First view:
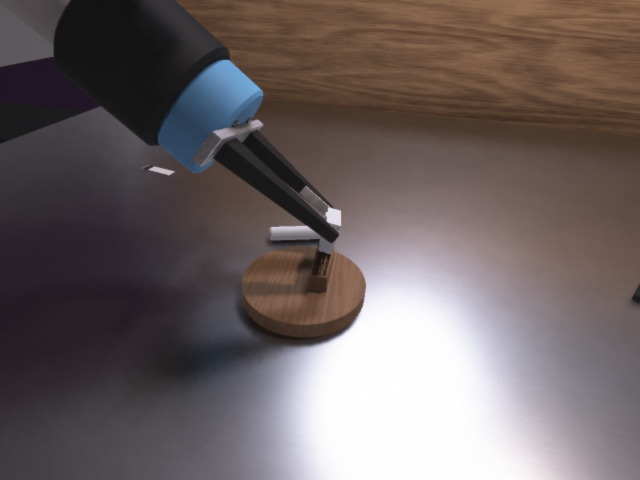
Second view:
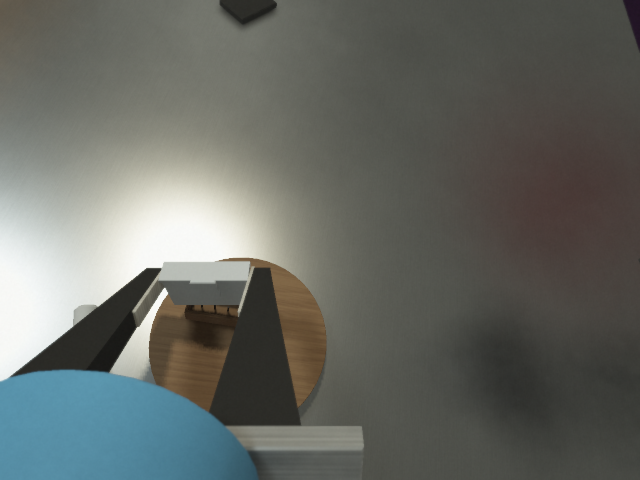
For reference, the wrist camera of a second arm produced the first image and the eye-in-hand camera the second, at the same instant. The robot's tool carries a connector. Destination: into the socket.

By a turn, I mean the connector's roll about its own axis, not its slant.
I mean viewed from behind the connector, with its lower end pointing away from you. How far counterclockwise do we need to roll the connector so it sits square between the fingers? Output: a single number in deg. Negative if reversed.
0.0

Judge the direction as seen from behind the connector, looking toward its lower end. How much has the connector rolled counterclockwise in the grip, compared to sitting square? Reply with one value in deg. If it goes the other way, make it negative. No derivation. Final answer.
0.0
